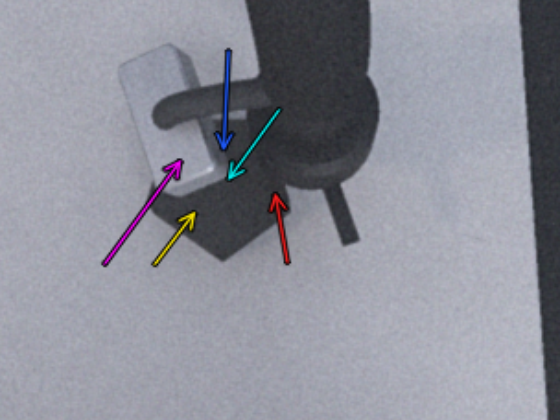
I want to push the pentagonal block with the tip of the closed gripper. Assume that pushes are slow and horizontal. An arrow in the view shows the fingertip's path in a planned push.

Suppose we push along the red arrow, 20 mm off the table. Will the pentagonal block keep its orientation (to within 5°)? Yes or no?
No
